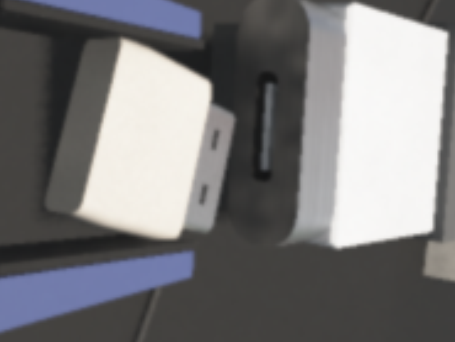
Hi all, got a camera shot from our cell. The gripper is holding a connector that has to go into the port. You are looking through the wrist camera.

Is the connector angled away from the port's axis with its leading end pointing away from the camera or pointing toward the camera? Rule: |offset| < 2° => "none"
Away

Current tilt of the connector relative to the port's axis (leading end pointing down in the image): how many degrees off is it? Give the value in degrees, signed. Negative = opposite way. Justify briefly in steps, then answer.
Leading end at (213, 172)
20 mm back along its center line: (129, 139)
If it were straight, that would be at (118, 174)
The difference has a component of 34.6 px up in the image
At about 6.54 px/mm, that's 34.6 / 6.54 = 5.3 mm
Its back end leans asin(5.3 / 20) = 15° that way, so its leading end points down in the image
Answer: +15

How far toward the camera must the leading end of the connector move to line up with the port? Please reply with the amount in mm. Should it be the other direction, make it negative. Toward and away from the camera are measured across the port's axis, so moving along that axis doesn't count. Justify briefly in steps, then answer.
Leading end at (213, 172), port at (264, 126)
Gap along the axis ≈ 20.8 mm
Pushed straight in, it lands at (288, 170)
Its miss has a component of 25.2 px toward the camera
Scale that way ≈ 3.83 px/mm
Offset = 25.2 / 3.83 = 6.6 mm
Answer: -6.6

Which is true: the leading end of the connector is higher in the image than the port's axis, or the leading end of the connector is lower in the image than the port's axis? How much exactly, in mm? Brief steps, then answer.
Leading end at (213, 172), port at (264, 126)
Gap along the axis ≈ 20.8 mm
Pushed straight in, it lands at (288, 170)
Its miss has a component of 43.4 px down in the image
Scale that way ≈ 4.95 px/mm
Offset = 43.4 / 4.95 = 8.8 mm
Answer: Lower, 8.8 mm
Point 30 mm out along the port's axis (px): (146, 120)
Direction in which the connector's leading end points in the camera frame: [0.41, 0.25, 0.88]
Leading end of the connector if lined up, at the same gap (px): (187, 122)
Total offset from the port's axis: 10.9 mm
